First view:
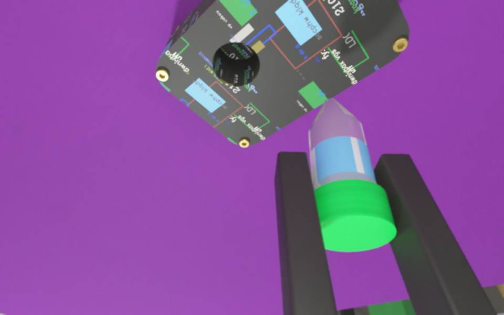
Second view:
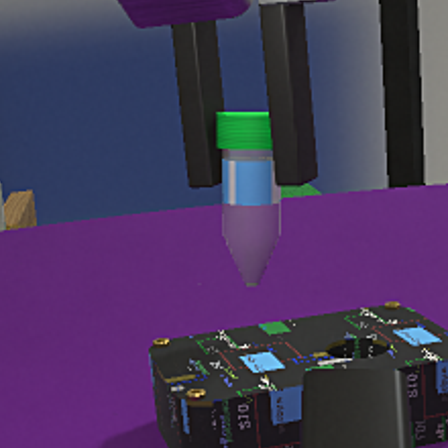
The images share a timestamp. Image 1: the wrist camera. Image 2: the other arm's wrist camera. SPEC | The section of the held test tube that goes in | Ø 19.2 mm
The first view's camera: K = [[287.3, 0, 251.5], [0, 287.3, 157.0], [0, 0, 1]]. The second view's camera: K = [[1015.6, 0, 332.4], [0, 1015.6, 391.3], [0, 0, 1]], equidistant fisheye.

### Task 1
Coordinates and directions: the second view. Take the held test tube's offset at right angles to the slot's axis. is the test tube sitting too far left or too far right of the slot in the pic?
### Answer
too far left
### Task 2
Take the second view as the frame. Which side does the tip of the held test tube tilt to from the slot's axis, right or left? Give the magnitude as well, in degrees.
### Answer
Left, 4 degrees
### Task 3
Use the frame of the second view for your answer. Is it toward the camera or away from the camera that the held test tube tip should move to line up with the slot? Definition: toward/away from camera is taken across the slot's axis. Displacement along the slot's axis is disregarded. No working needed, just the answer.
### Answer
Toward
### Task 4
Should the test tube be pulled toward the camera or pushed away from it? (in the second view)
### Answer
pulled
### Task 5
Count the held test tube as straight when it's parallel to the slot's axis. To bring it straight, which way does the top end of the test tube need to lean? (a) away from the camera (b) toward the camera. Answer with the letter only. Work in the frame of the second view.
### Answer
b
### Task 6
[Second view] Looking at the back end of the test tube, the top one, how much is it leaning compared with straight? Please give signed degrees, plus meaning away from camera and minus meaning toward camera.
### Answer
+2°
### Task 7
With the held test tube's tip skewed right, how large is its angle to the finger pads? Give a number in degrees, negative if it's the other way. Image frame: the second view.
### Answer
-4
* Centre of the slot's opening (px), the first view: (236, 65)
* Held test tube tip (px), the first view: (330, 102)
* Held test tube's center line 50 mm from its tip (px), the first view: (347, 211)
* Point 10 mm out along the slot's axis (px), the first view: (234, 77)
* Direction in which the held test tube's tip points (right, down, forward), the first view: [0.07, -0.77, 0.64]
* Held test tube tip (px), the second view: (251, 284)
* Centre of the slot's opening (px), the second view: (357, 348)
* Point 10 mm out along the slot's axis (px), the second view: (355, 318)
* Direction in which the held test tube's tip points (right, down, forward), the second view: [-0.02, 0.95, 0.31]
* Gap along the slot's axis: 18 mm
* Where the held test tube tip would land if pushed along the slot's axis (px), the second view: (255, 334)
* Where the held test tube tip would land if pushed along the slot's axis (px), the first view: (323, 79)
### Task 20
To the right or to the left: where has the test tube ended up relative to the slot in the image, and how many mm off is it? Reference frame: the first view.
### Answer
To the right, 38 mm
